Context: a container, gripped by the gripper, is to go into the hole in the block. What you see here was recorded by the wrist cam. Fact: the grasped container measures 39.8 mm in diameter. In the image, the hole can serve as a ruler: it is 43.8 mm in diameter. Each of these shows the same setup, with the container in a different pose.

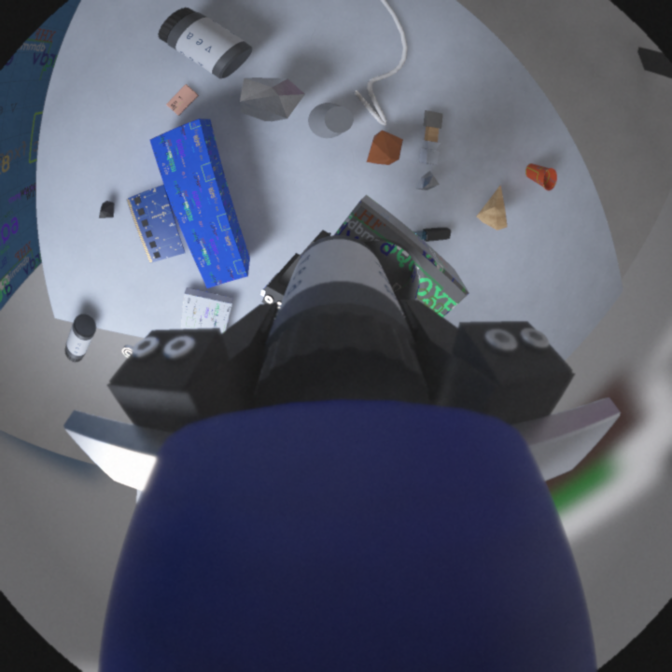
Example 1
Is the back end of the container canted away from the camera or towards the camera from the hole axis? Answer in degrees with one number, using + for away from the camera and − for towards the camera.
-2.9
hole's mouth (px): [376, 284]

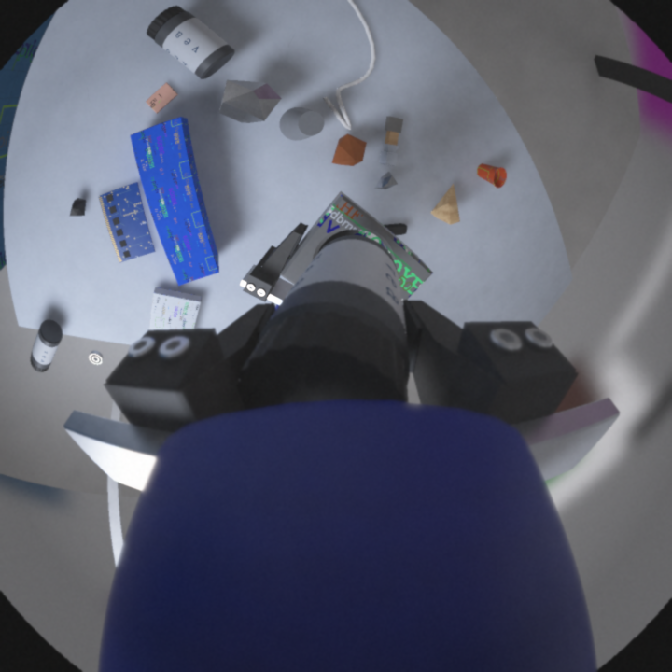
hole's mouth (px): [353, 267]

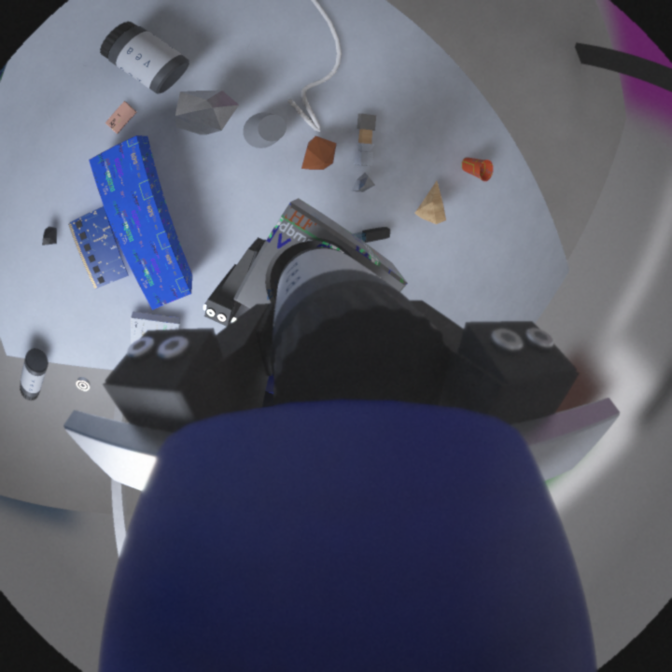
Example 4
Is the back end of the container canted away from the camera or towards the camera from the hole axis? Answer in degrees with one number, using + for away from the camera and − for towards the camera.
-7.7
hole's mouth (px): [312, 284]

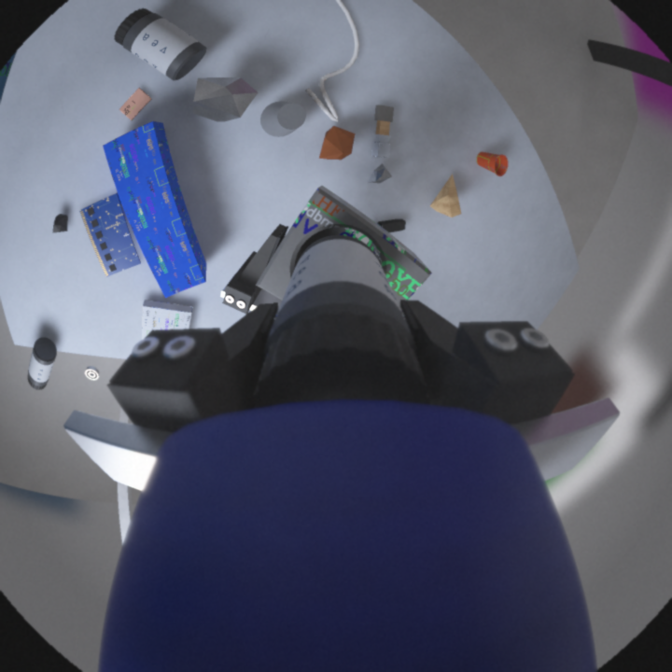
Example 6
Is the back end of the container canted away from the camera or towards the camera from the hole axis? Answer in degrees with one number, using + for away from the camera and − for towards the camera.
0.0
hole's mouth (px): [338, 271]

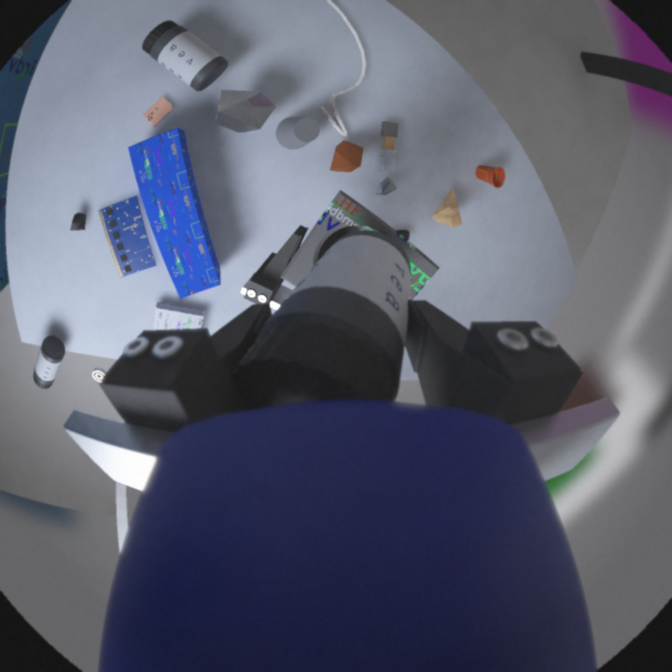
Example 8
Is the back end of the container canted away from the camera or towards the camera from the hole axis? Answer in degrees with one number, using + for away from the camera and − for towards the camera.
2.4
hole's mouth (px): [356, 265]

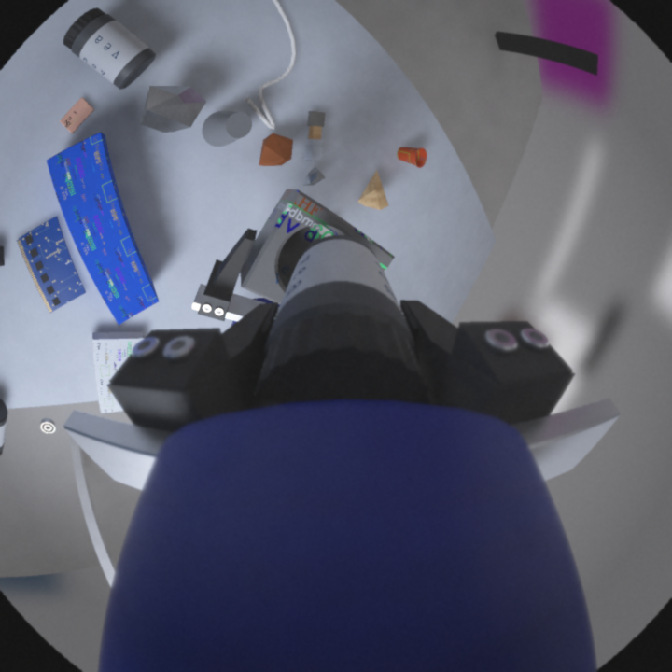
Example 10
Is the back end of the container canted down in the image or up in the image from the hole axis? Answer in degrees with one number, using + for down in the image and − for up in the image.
0.7
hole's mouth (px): [318, 264]

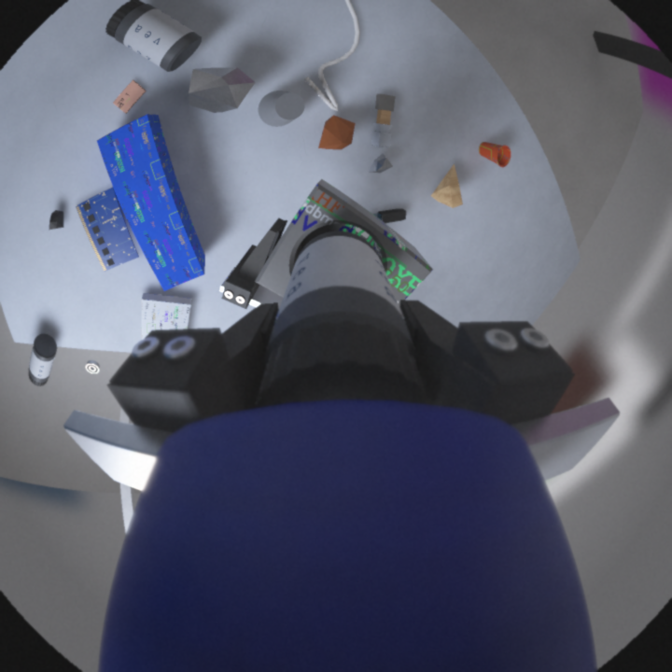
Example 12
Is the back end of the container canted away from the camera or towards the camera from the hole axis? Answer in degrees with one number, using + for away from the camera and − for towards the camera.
0.0
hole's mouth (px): [338, 268]

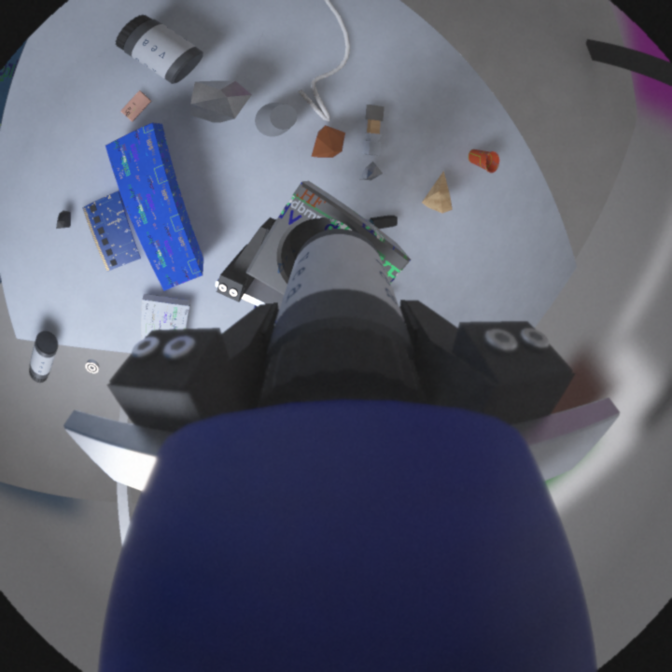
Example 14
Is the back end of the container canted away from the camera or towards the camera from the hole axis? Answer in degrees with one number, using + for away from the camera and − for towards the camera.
4.9
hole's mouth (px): [321, 259]
